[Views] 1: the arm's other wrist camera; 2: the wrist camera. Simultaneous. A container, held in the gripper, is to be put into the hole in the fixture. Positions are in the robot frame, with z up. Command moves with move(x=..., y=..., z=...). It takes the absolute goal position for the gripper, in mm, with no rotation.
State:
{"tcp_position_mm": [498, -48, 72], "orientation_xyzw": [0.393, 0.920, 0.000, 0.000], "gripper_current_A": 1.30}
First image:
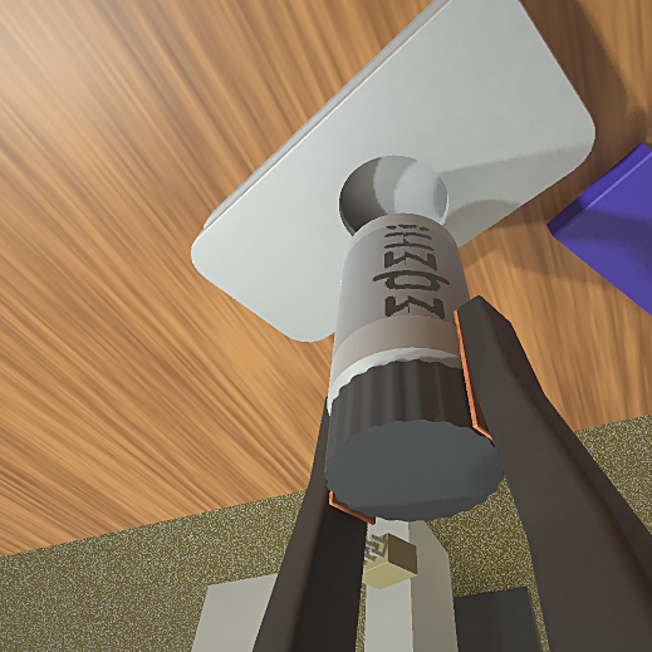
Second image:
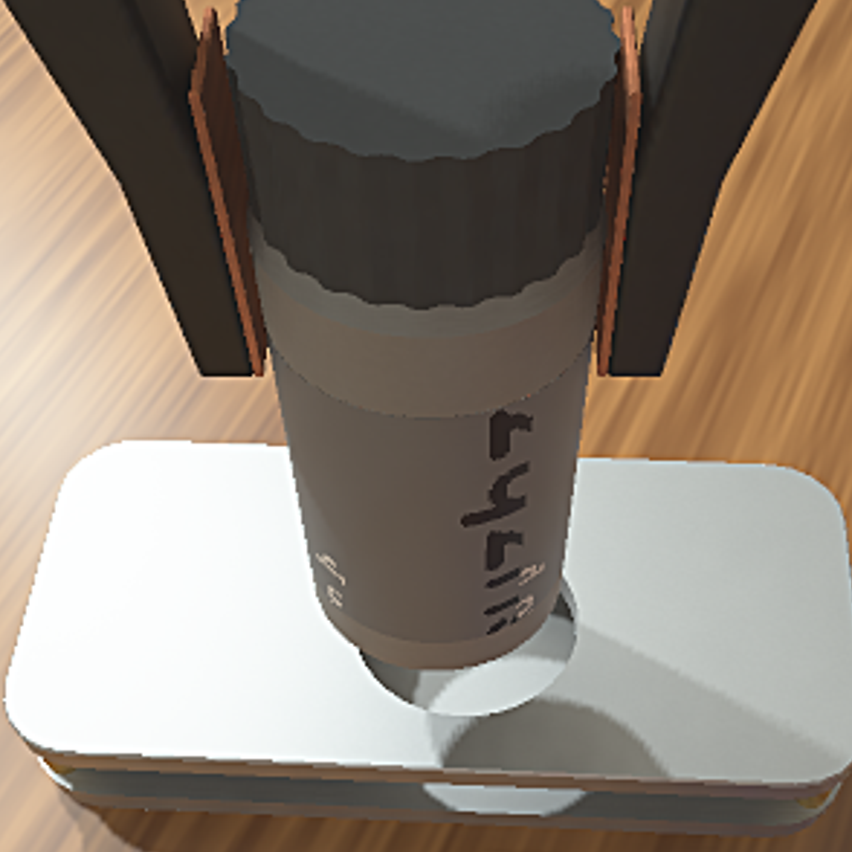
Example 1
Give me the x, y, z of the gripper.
[498, -48, 72]

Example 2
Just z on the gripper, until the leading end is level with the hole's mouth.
move(x=498, y=-48, z=55)

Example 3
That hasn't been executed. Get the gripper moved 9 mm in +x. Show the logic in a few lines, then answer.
Now at [498, -48, 72]
Move by [9, 0, 0]
x: 498 + 9 = 507
y: -48 + 0 = -48
z: 72 + 0 = 72
Answer: move(x=507, y=-48, z=72)
